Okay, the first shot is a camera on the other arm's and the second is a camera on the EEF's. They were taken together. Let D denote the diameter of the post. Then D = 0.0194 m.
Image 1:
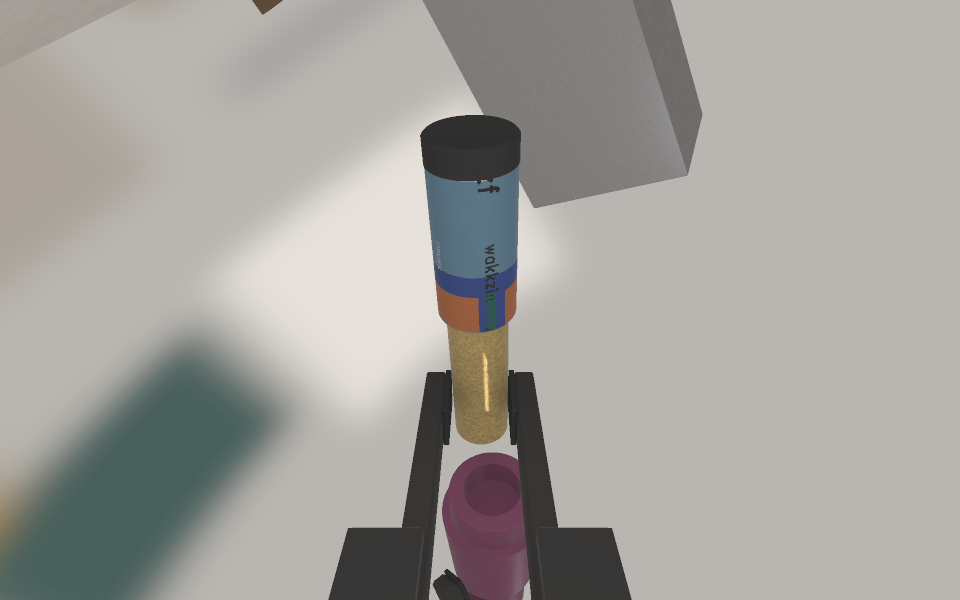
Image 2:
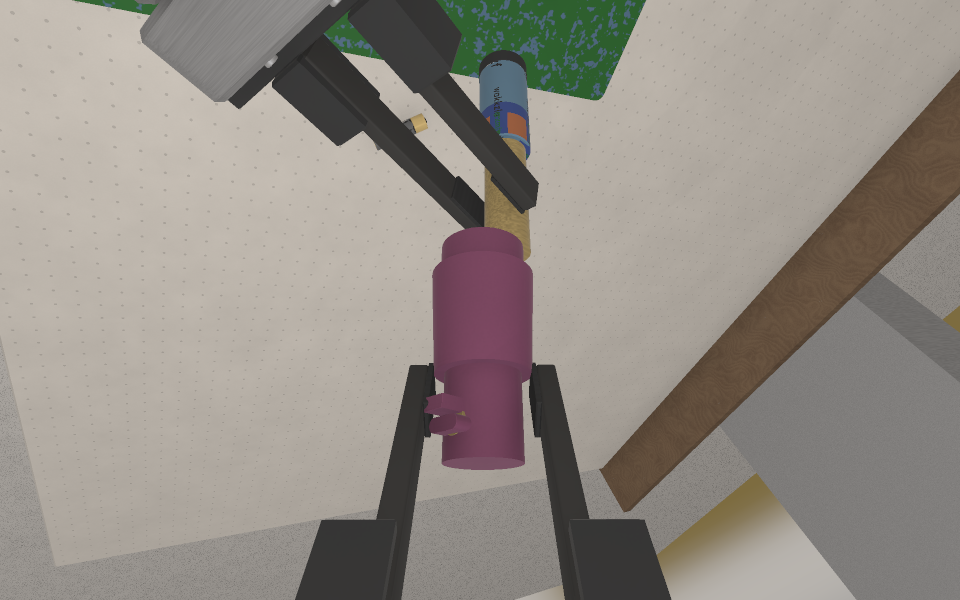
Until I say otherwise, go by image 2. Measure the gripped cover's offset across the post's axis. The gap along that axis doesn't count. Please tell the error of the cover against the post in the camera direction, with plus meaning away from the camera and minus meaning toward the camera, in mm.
-19.2 mm

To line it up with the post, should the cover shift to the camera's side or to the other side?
the other side

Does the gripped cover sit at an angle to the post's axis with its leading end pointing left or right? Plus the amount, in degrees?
0 deg
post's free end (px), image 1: (481, 422)
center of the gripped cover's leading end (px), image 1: (492, 488)
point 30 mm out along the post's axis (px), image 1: (483, 470)
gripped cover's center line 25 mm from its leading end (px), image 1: (493, 525)
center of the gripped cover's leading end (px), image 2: (482, 249)
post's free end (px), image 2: (507, 253)
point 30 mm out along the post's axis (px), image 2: (509, 318)
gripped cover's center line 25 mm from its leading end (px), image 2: (482, 308)
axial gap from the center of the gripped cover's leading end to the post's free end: 9.4 mm
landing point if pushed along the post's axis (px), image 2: (482, 228)
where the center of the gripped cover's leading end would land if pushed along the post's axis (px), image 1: (491, 473)
